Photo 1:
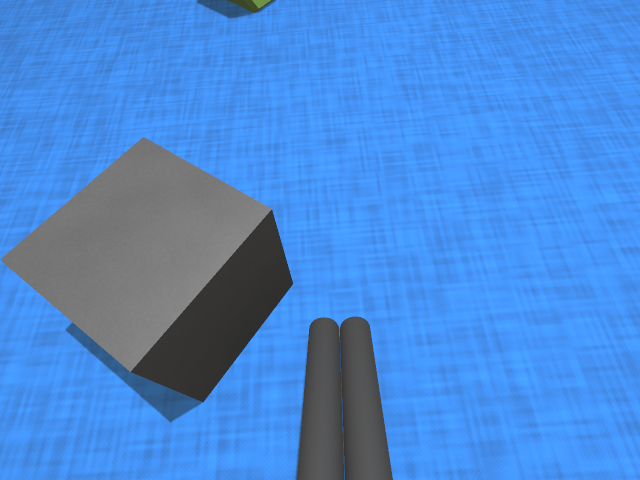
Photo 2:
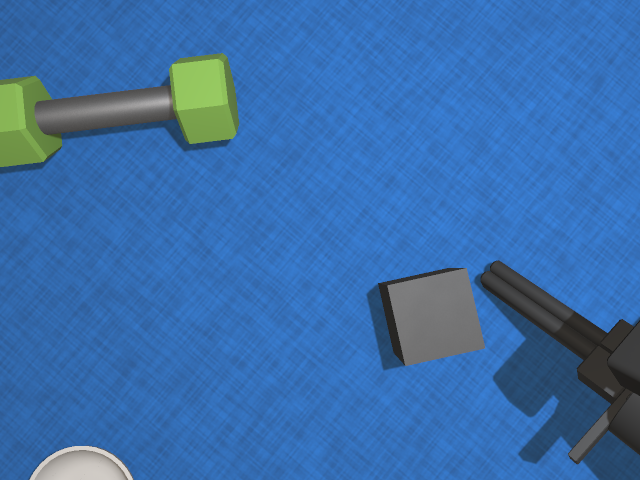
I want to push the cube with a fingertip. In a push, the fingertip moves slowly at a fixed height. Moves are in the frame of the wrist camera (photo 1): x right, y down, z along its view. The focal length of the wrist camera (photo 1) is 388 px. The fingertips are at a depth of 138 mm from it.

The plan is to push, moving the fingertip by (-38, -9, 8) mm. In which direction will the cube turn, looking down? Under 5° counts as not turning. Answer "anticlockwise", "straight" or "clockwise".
straight

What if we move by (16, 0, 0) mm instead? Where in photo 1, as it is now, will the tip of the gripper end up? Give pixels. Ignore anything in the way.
(384, 337)

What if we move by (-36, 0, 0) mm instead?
(238, 337)

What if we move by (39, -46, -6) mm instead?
(454, 207)

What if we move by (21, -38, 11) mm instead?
(392, 232)
